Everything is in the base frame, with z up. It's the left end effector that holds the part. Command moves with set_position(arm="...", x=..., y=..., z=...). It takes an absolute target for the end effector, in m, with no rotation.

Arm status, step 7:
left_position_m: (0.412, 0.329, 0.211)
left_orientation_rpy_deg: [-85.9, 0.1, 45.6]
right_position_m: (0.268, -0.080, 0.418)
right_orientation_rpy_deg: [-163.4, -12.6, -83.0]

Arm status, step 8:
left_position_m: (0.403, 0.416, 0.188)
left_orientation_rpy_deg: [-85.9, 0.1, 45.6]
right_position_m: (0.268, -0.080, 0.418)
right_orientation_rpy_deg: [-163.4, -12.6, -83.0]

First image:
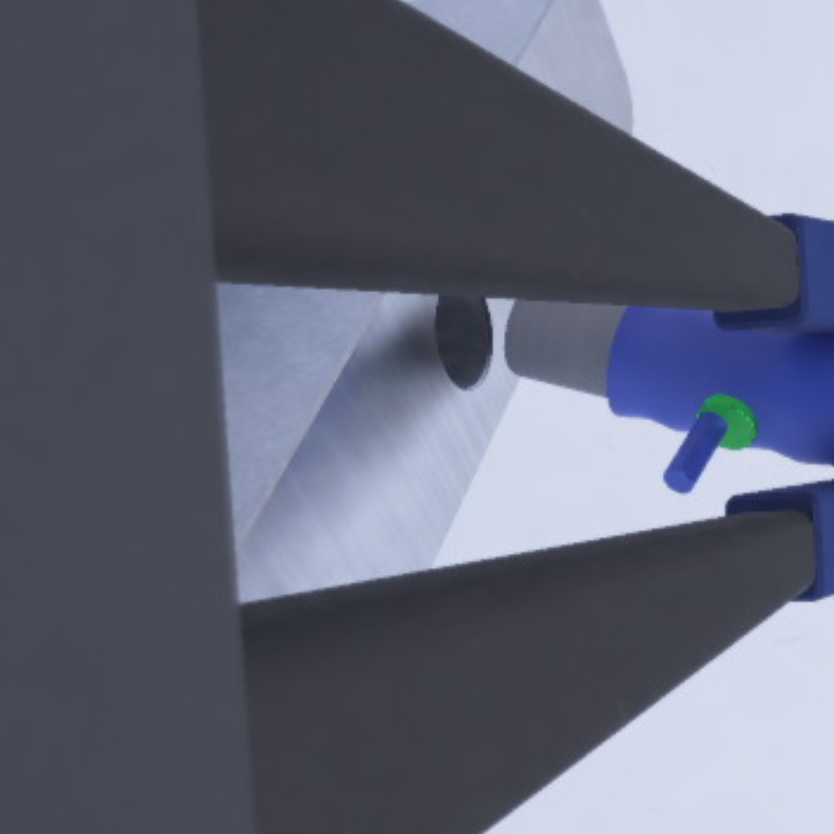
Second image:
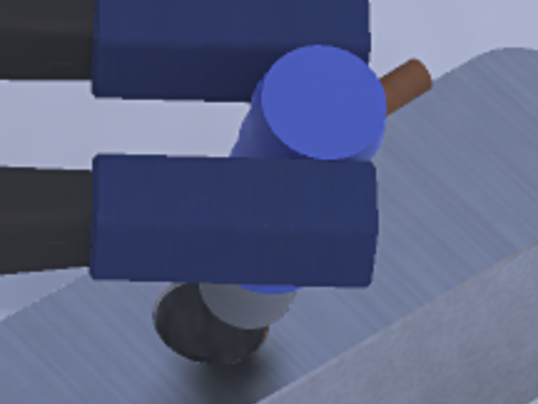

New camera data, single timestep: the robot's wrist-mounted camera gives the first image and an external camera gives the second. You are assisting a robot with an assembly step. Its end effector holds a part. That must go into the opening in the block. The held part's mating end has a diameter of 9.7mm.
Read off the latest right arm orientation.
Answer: [-163.4, -12.6, -83.0]
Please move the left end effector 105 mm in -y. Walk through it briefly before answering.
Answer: Now at (0.403, 0.416, 0.188)
Move by (0.000, -0.105, 0.000)
x: 0.403 + 0.000 = 0.403
y: 0.416 - 0.105 = 0.311
z: 0.188 + 0.000 = 0.188
Answer: set_position(arm="left", x=0.403, y=0.311, z=0.188)
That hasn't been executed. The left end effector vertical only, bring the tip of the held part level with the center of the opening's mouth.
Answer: set_position(arm="left", x=0.403, y=0.416, z=0.183)
